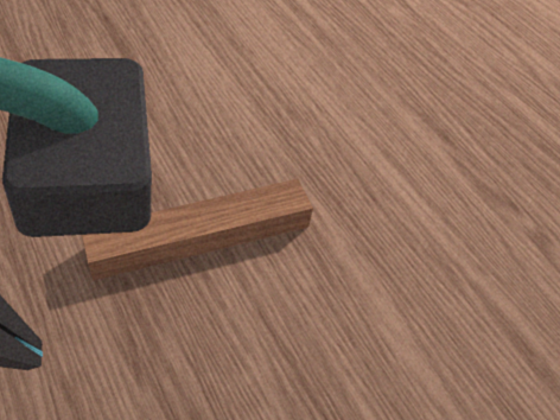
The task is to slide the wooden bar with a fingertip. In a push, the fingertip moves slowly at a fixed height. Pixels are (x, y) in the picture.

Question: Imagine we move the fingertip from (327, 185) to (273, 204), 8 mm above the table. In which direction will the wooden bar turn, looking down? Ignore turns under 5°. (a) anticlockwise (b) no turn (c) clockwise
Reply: b
